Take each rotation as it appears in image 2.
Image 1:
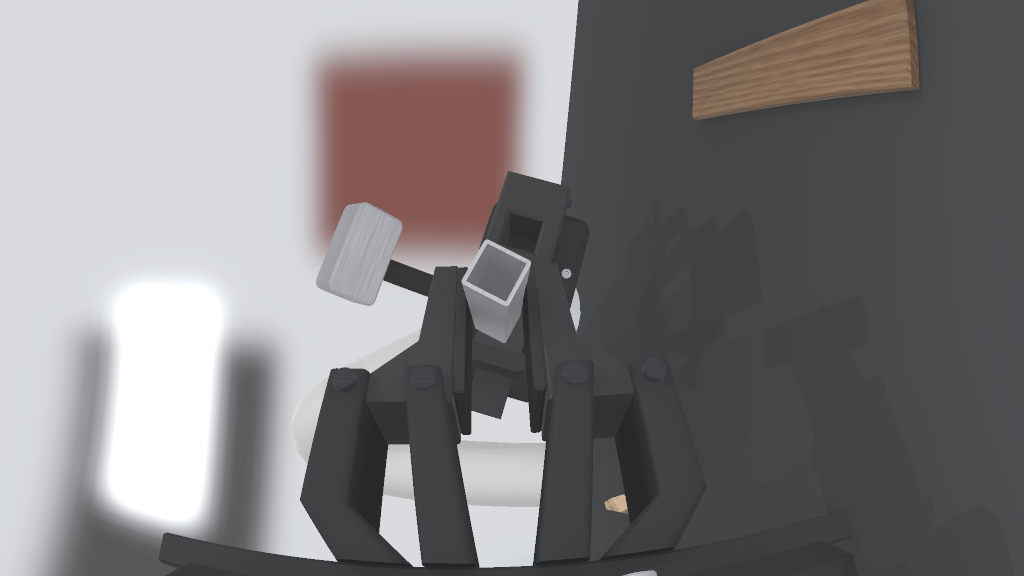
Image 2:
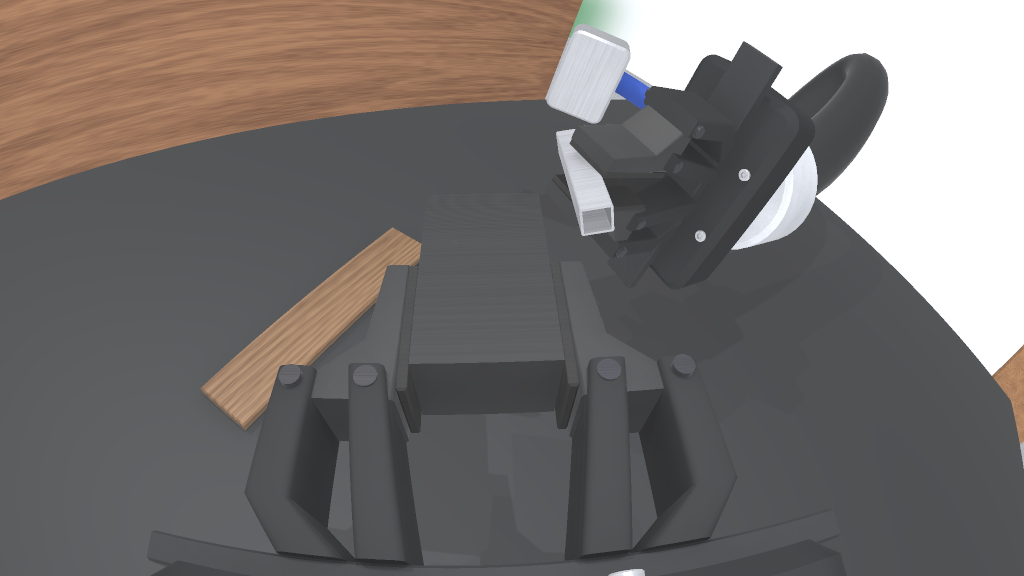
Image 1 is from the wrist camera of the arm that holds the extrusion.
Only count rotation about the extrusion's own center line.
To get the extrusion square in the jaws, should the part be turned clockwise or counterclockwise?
Clockwise

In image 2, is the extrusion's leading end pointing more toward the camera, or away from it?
Toward

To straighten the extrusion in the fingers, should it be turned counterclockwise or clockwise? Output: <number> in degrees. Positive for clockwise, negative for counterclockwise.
30
